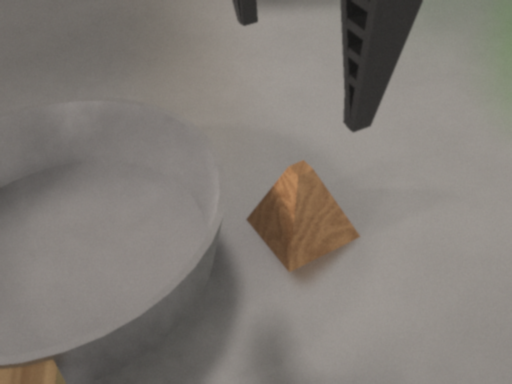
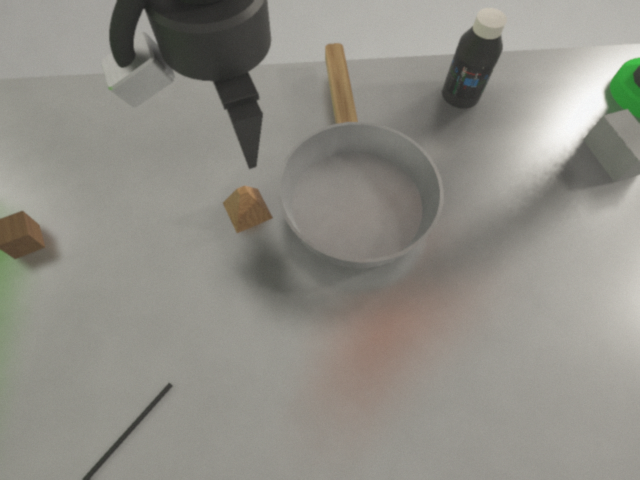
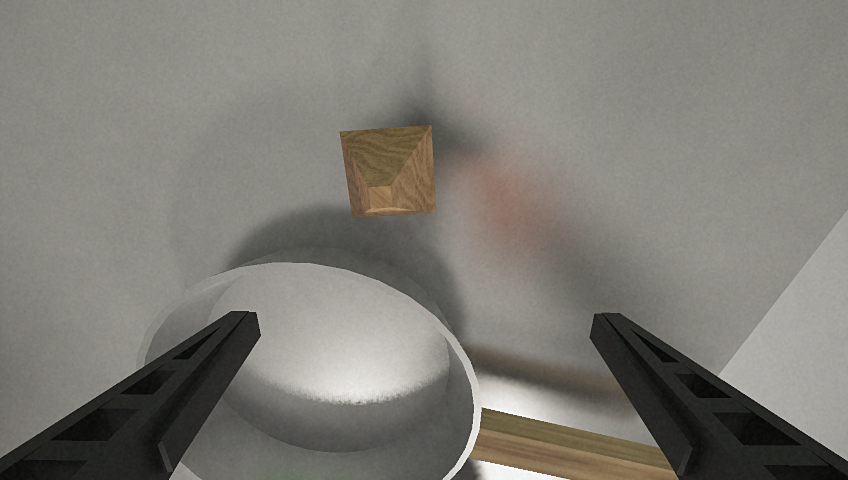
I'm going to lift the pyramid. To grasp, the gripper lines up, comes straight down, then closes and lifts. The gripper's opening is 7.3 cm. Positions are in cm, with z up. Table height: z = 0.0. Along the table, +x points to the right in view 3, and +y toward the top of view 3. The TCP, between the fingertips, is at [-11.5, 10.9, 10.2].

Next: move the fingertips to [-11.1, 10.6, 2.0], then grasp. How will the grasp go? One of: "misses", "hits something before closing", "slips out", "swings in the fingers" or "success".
slips out

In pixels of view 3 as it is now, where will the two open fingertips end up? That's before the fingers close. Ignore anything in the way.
[349, 215] and [521, 215]

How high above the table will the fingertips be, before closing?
2.0 cm
